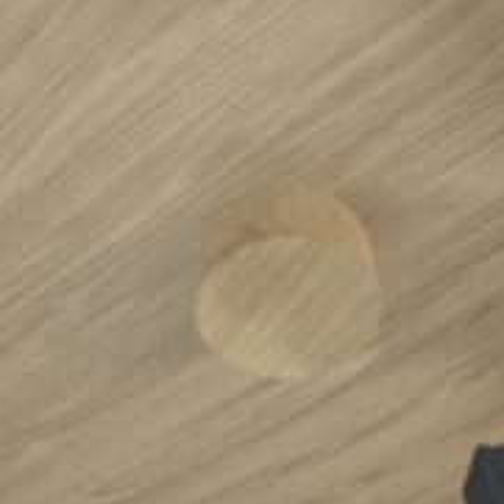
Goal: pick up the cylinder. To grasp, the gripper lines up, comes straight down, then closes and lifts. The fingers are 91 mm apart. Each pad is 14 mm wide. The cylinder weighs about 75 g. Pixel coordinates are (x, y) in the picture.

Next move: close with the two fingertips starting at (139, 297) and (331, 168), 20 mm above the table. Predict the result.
A finger catches its edge, and pushes it aside.
